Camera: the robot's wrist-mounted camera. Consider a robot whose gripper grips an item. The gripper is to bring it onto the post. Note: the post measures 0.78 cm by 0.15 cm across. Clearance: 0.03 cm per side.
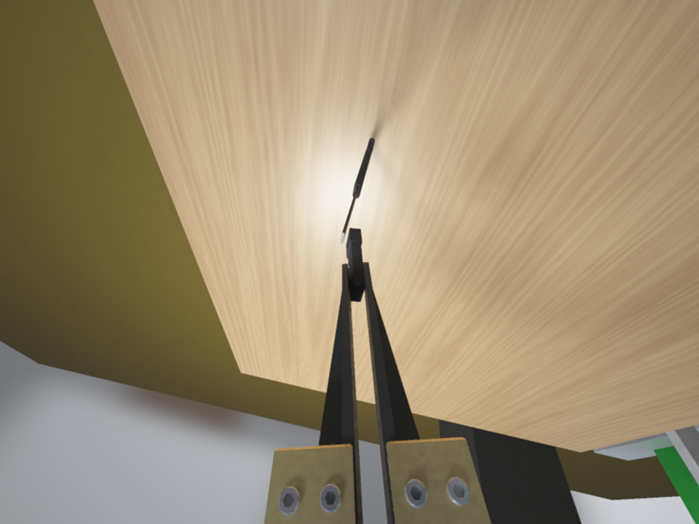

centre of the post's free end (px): (342, 238)
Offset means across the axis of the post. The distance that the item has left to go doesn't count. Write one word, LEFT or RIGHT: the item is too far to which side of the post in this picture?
RIGHT
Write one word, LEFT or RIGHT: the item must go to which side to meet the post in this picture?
LEFT
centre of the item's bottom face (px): (353, 237)
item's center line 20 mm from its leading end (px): (355, 265)
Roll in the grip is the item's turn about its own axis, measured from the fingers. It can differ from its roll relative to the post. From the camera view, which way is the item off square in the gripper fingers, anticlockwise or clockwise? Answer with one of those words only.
clockwise
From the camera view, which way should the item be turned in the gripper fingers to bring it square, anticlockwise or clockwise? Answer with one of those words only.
anticlockwise
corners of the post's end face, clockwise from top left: (341, 232), (344, 233), (342, 244), (340, 243)
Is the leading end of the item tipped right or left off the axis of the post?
left
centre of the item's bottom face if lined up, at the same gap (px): (342, 239)
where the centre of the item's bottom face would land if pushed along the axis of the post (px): (353, 236)
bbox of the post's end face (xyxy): [340, 232, 344, 244]
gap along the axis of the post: 0.9 mm
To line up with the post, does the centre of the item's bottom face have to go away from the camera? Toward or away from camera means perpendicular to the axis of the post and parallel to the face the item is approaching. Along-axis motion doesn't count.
yes
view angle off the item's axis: 40 degrees
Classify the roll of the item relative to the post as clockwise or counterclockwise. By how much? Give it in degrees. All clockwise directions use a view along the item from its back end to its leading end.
clockwise, 1 degree
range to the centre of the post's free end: 13.3 cm
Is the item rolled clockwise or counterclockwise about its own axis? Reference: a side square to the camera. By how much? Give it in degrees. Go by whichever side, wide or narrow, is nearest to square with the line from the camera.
clockwise, 13 degrees
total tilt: 12 degrees
